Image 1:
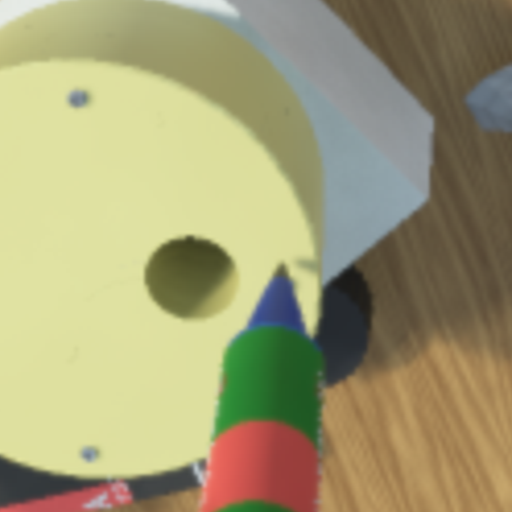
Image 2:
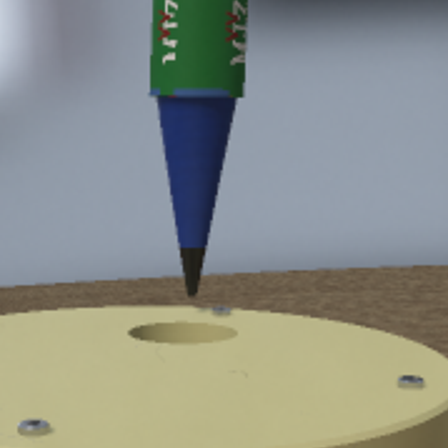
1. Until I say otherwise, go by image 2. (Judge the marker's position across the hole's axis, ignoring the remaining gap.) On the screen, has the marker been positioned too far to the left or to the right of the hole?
It has been positioned too far to the right.
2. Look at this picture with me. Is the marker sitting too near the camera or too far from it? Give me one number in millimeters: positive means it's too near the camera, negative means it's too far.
-19.8 mm
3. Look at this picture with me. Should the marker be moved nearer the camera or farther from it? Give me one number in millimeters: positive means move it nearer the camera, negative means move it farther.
+19.8 mm
